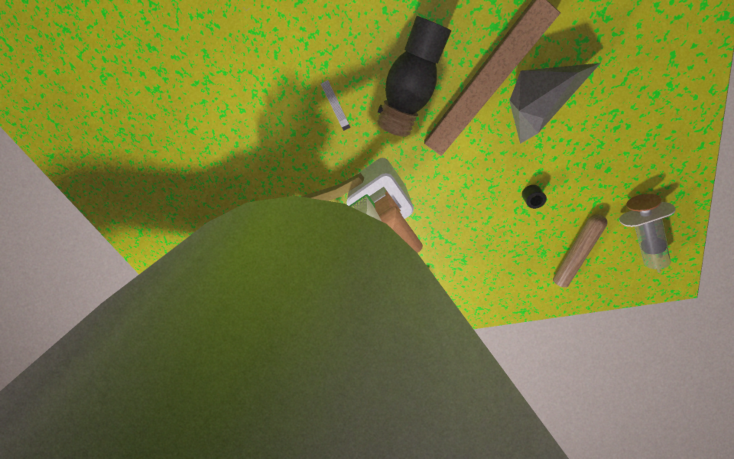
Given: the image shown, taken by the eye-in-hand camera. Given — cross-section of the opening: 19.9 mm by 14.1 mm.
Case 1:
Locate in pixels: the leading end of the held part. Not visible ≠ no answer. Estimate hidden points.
x=376, y=204

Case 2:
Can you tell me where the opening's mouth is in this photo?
x=386, y=207

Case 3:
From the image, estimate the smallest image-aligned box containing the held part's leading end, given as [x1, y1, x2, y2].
[357, 186, 395, 220]

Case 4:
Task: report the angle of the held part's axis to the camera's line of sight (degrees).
22°

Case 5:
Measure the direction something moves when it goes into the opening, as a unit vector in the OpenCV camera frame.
[-0.01, -0.44, 0.90]

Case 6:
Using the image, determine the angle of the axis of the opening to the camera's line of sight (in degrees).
23°

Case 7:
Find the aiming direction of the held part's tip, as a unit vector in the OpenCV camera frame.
[-0.01, -0.44, 0.90]

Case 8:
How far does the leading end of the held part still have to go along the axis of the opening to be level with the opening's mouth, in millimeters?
61 mm

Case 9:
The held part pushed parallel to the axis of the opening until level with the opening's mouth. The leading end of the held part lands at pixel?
x=373, y=174

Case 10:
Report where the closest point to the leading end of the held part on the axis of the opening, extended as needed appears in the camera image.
x=392, y=244

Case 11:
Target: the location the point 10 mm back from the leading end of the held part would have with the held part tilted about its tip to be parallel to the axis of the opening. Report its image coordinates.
x=377, y=210

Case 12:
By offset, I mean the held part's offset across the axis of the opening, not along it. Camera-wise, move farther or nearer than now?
Farther
